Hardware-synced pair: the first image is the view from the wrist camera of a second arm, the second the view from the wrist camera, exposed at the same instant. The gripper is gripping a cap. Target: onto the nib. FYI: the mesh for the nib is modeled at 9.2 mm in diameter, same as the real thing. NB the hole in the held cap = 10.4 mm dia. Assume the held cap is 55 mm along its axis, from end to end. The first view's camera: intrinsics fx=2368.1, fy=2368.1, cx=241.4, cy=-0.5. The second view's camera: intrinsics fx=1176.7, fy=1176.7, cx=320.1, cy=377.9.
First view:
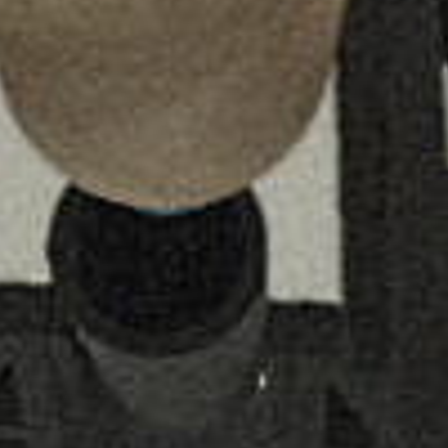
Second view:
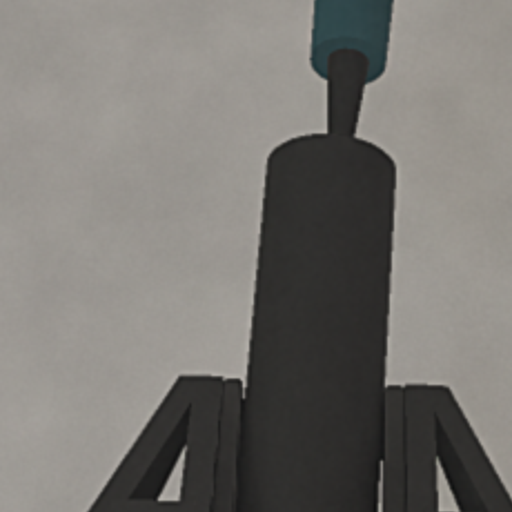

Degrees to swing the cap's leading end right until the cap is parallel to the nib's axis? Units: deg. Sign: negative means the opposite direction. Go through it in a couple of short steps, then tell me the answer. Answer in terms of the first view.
Leading end at [157, 245]
50 mm back along its center line: [183, 343]
If it were straight, that would be at [167, 386]
The difference has a component of 16.0 px right
At about 12.67 px/mm, that's 16.0 / 12.67 = 1.3 mm
Its rear end leans asin(1.3 / 50) = 1° that way, so its leading end points left
Answer: +1

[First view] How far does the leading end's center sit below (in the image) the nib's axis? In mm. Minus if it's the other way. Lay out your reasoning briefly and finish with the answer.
Leading end at [157, 245], nib at [170, 187]
Gap along the axis ≈ 4.3 mm
Pushed straight on, it lands at [156, 228]
Its miss has a component of 41.2 px down in the image
Scale that way ≈ 17.06 px/mm
Offset = 41.2 / 17.06 = 2.4 mm
Answer: +2.4

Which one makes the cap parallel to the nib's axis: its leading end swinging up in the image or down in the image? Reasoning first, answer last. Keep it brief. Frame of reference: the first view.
Leading end at [157, 245]
50 mm back along its center line: [183, 343]
If it were straight, that would be at [167, 386]
The difference has a component of 42.9 px up in the image
At about 12.63 px/mm, that's 42.9 / 12.63 = 3.4 mm
Its rear end leans asin(3.4 / 50) = 4° that way, so its leading end points down in the image
Answer: Up
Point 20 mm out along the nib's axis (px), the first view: [173, 262]
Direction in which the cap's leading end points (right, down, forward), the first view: [-0.01, -0.26, -0.97]
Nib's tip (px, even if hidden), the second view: [340, 145]
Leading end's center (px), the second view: [331, 166]
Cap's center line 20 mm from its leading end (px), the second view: [318, 350]
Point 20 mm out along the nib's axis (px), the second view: [323, 315]
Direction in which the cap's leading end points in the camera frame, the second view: [0.07, -0.94, 0.33]
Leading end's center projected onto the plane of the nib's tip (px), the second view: [335, 131]
